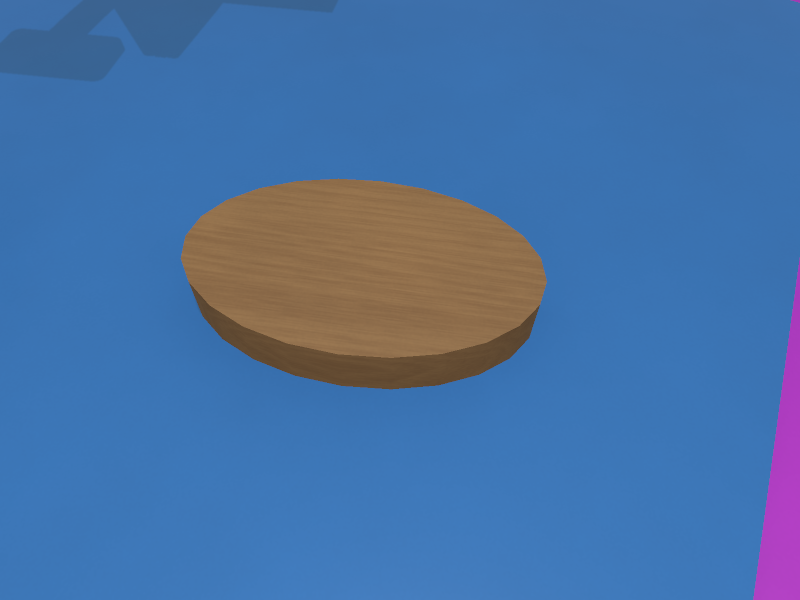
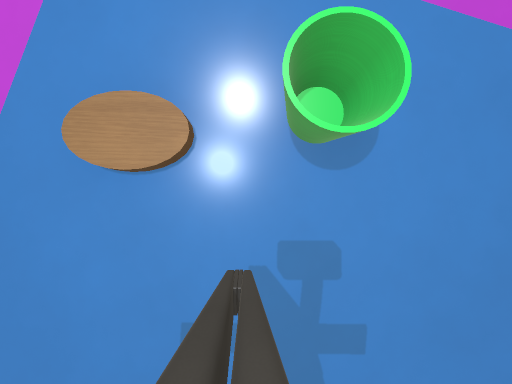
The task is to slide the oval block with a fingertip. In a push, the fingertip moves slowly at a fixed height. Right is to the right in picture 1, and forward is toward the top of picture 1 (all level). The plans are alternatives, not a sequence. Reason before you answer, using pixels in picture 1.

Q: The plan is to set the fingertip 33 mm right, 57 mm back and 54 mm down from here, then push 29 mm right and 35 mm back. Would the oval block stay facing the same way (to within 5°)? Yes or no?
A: Center of mass: [362, 276]
Path: [235, 143] to [314, 220]
Looking along the push, its line passes 2 mm left of the center of mass.
That leaves almost no lever to turn it.
Answer: Yes

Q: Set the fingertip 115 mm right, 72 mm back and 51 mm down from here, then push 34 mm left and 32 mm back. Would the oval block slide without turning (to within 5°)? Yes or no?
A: Center of mass: [362, 276]
Path: [489, 171] to [380, 246]
Looking along the push, its line passes 2 mm right of the center of mass.
That leaves almost no lever to turn it.
Answer: Yes
